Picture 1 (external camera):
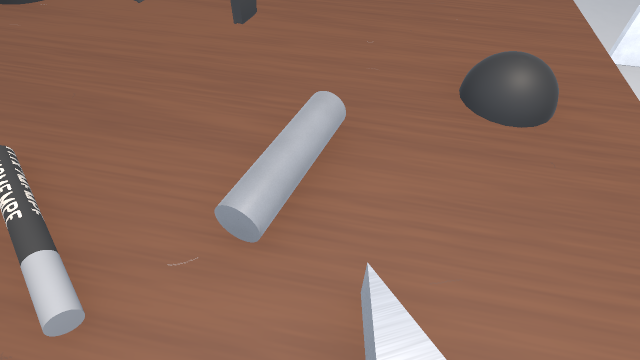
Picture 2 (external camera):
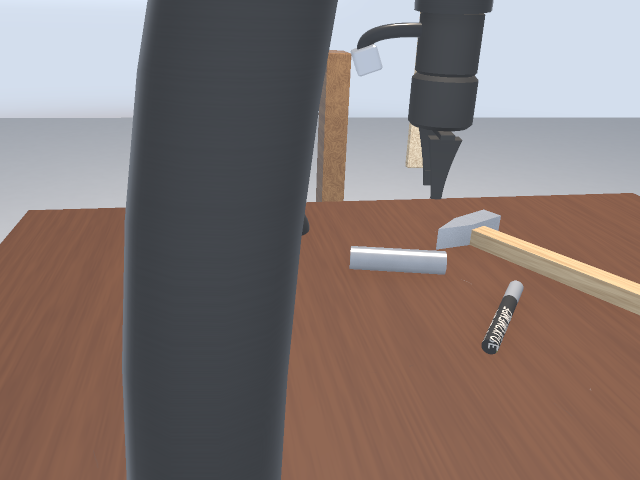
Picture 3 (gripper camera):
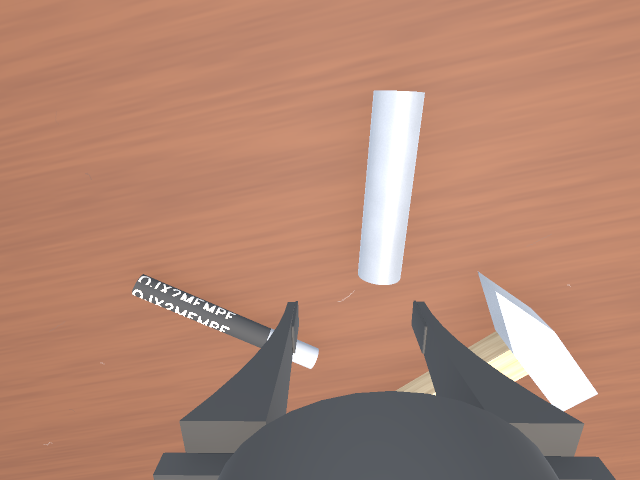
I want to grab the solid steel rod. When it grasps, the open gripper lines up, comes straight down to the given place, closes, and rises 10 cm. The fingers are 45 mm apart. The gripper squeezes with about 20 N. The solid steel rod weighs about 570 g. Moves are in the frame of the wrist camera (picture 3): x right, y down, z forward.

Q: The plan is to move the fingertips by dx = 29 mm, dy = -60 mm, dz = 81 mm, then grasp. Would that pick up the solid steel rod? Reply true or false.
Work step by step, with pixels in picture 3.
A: Open fingertips: (352, 190) and (425, 189)
Their height above the table: 14 mm
Way in: clear.
The fingers overlap it by 15 mm from their tips.
Width at the pads: 28 mm
Once gripped, the pads press on it head-on.
Weight: about 570 g
Center of mass: (388, 191), 1 mm horizontally from the middle of where it's gripped
The pads can hold that.
Answer: true

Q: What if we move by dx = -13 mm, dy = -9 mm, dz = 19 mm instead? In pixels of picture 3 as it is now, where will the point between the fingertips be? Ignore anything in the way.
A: (321, 285)

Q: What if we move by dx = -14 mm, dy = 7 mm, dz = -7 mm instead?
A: (319, 335)

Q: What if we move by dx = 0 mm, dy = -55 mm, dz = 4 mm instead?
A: (354, 176)

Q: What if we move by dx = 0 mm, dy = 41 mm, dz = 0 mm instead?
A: (355, 416)
